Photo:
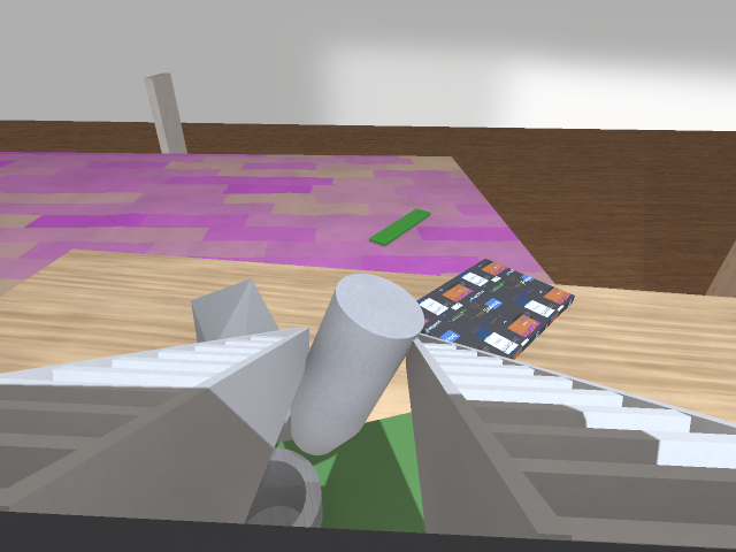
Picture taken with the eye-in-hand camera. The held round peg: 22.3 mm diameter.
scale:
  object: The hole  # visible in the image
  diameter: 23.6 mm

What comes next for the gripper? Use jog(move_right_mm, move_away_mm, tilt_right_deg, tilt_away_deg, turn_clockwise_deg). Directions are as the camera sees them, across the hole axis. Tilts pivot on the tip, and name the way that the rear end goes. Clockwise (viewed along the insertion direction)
jog(-16.6, -9.4, -18, 8, 0)
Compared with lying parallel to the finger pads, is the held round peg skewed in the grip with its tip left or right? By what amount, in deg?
Left, 20°
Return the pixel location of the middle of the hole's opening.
[264, 497]
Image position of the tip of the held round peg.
[315, 432]
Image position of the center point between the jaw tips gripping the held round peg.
[357, 346]
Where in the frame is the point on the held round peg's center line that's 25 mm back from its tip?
[342, 379]
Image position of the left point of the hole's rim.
[221, 508]
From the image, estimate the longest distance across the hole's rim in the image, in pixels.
91 px
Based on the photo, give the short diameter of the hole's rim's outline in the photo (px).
74 px
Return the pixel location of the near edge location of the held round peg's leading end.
[318, 455]
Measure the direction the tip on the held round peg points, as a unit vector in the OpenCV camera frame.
[-0.37, 0.77, 0.53]
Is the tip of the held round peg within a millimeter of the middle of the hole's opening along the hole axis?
No
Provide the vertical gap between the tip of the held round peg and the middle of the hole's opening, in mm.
11.5 mm
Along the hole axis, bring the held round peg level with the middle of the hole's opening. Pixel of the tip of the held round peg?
[316, 455]
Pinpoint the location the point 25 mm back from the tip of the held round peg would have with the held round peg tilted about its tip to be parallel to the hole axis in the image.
[310, 371]
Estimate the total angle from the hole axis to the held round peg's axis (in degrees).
20°
